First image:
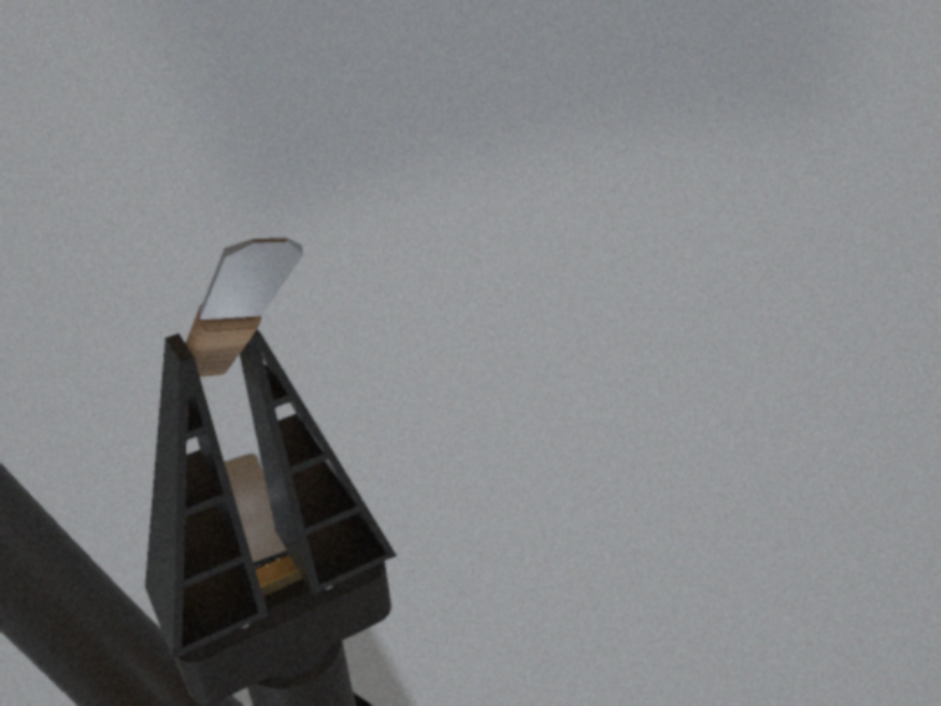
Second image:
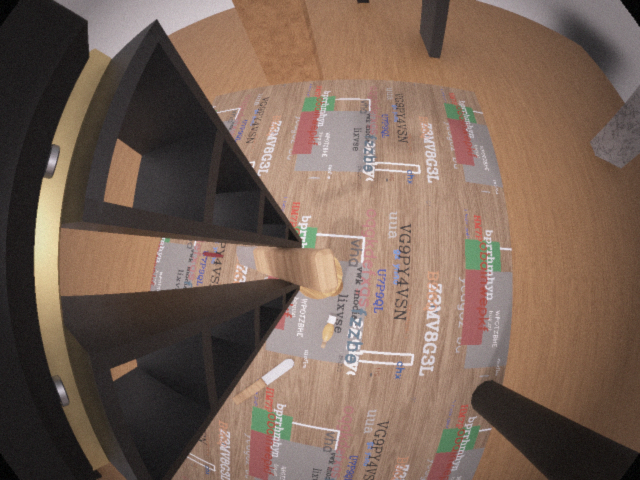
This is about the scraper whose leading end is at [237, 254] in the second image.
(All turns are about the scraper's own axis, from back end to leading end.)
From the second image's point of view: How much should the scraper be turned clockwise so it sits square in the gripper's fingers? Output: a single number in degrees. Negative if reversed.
15

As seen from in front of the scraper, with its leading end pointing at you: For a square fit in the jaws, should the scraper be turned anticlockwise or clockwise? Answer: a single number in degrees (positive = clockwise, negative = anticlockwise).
-15

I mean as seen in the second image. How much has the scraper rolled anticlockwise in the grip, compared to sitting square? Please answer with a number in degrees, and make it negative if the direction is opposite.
15
